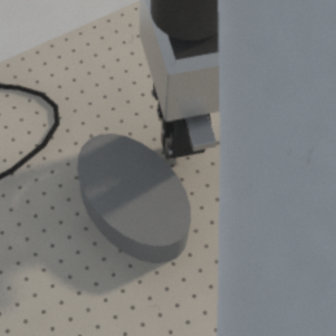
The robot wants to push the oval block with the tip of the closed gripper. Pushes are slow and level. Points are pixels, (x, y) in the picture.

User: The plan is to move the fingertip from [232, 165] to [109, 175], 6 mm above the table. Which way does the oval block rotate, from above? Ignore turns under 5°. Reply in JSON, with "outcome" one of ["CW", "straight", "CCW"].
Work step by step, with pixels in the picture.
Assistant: In the picture, it goes mostly left.
The center of mass is at [132, 197]. Projected to the push's height, it's at [132, 202].
The push's line passes above the center of mass.
Pushing left, above the center of mass, turns it counterclockwise.
Answer: {"outcome": "CCW"}
